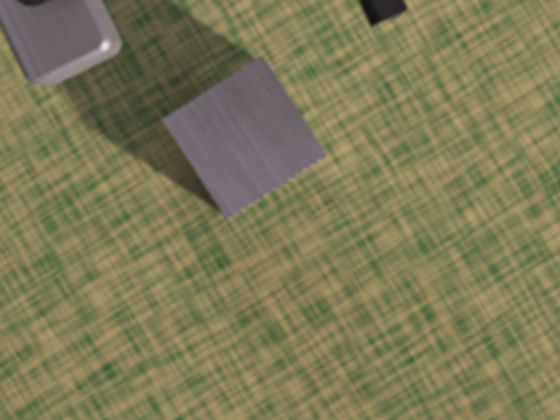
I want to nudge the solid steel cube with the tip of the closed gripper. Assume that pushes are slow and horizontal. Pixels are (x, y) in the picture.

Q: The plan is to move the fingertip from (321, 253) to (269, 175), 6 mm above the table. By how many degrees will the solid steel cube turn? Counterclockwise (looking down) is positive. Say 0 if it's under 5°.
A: 0
